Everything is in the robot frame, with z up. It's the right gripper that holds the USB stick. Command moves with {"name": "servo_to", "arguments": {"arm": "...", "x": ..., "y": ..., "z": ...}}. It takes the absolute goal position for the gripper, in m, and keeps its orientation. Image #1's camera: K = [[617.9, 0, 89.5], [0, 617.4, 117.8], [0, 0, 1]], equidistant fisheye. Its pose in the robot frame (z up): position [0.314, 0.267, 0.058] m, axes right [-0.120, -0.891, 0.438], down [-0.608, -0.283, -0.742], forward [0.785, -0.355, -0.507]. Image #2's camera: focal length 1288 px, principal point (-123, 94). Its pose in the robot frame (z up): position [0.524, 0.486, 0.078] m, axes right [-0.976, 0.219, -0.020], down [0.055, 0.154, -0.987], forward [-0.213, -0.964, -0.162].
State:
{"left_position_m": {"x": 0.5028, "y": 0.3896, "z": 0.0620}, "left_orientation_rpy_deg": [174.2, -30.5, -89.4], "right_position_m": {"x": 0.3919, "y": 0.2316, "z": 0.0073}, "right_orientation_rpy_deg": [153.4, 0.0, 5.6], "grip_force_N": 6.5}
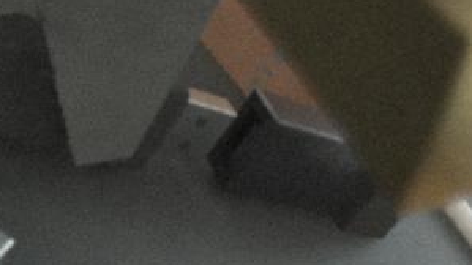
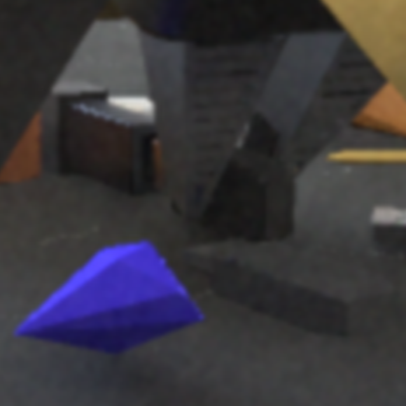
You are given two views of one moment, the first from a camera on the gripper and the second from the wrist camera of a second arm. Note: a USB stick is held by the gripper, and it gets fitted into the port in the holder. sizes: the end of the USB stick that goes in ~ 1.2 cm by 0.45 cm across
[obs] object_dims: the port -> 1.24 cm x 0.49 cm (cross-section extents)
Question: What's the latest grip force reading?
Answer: 6.5 N
